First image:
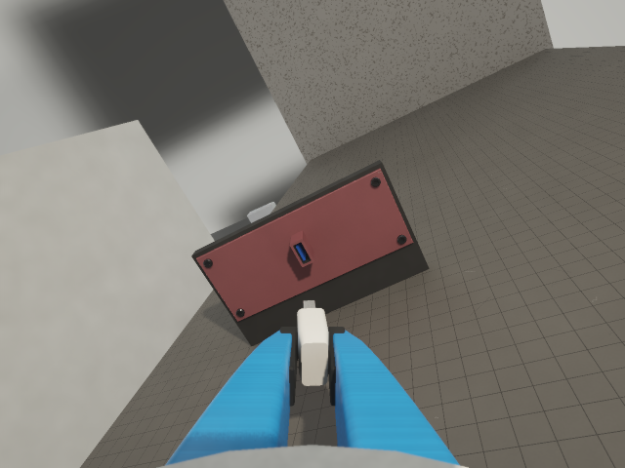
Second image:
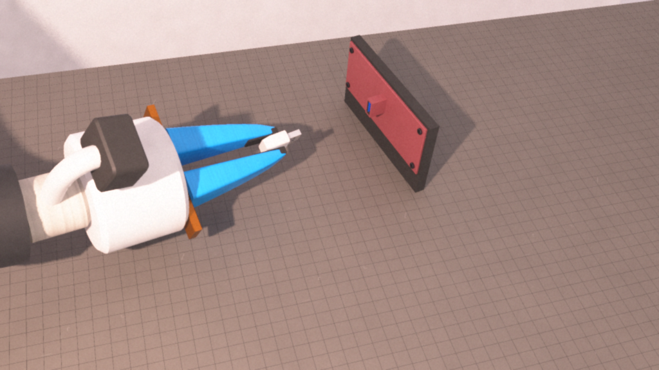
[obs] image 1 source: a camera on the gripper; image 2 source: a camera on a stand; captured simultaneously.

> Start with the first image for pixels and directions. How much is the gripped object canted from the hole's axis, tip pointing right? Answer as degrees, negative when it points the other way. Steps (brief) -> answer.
Tip at (309, 313)
30 mm back along its center line: (314, 361)
If it were straight, that would be at (308, 363)
The difference has a component of 6.1 px right
At about 3.13 px/mm, that's 6.1 / 3.13 = 1.9 mm
Its back end leans asin(1.9 / 30) = 4° that way, so its tip points left
Answer: -4
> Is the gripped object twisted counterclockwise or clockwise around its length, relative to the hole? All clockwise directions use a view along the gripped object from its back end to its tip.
clockwise
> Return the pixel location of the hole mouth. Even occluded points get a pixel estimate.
(302, 253)
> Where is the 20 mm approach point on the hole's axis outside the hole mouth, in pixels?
(301, 268)
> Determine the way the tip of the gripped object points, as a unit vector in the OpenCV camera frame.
[-0.07, -0.31, 0.95]
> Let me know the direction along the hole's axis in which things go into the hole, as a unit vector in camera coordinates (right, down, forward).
[0.00, -0.34, 0.94]
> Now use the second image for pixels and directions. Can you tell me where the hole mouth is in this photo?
(368, 107)
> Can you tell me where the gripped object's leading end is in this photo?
(298, 134)
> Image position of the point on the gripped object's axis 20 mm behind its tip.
(276, 142)
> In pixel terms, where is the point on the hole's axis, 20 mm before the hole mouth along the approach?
(347, 114)
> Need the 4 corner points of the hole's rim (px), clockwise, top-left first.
(367, 100), (370, 104), (369, 115), (366, 111)
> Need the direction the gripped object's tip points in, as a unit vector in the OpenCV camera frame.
[0.85, -0.36, 0.39]
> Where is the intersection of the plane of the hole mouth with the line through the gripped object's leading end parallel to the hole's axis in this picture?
(371, 111)
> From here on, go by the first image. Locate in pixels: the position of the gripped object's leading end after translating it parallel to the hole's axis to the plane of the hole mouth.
(310, 250)
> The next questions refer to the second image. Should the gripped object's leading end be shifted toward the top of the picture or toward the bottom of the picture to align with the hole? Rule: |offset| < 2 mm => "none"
up
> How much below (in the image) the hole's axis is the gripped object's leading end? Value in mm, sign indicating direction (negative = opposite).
3.7
